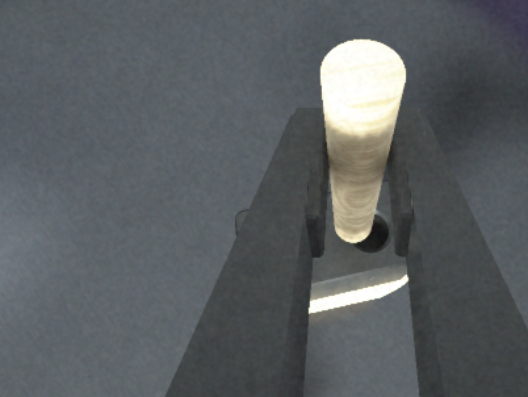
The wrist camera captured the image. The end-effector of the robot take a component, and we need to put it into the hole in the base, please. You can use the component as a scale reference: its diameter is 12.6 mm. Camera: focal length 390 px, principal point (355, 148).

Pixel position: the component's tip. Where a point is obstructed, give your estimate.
(353, 223)
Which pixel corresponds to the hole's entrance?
(370, 230)
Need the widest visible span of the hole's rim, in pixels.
37 px
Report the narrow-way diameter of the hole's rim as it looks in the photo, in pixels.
37 px
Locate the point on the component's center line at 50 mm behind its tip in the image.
(357, 163)
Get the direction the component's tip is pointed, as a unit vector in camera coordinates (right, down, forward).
[-0.02, 0.44, 0.90]
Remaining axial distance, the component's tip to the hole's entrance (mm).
Hard to tell when looking along the axis: about 7 to 23 mm. A side view would settle it.
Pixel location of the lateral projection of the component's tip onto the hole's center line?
(371, 223)
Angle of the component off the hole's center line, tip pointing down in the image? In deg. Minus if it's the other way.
1
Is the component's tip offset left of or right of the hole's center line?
left
